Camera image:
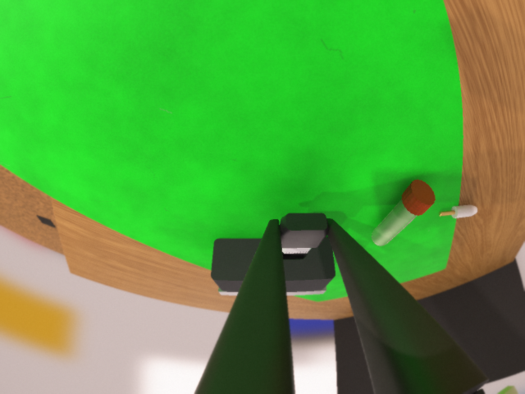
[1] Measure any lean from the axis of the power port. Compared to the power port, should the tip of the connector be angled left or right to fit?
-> Right.
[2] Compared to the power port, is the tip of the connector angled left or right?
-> Left.
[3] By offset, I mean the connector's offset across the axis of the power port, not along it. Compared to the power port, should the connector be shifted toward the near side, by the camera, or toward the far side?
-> Toward the far side, 5 mm.
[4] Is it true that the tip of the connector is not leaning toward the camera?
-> Yes
